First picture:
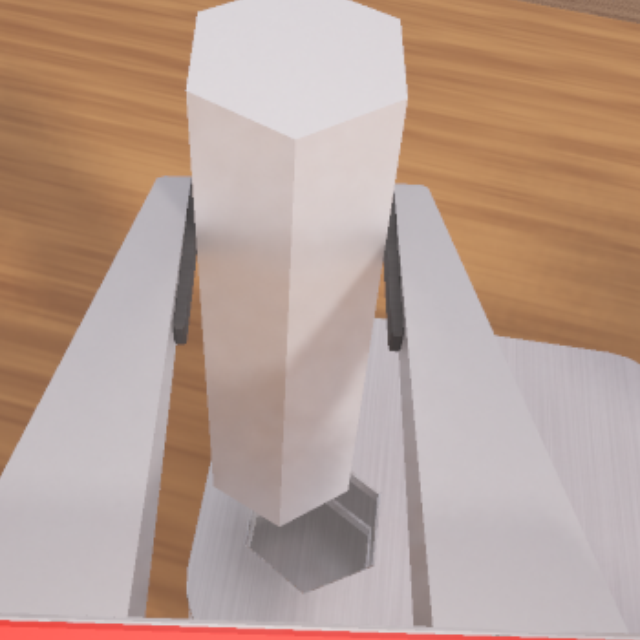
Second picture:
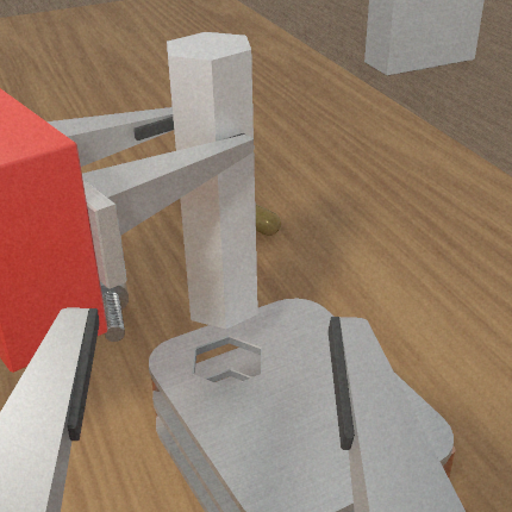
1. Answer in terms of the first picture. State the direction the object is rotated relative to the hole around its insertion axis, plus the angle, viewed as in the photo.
counterclockwise, 7°
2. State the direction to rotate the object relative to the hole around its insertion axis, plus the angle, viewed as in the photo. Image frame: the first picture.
clockwise, 7°
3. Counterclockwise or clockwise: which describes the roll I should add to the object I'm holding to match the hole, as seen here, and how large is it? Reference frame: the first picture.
Clockwise, 7°.
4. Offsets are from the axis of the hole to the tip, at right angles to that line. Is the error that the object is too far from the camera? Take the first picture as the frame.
Yes
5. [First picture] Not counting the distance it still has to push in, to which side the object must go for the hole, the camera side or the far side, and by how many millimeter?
To the camera side, 3.0 mm.
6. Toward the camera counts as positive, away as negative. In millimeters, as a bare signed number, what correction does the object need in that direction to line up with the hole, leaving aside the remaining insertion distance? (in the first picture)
3.0
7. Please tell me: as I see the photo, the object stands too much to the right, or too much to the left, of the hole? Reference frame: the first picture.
Too much to the left
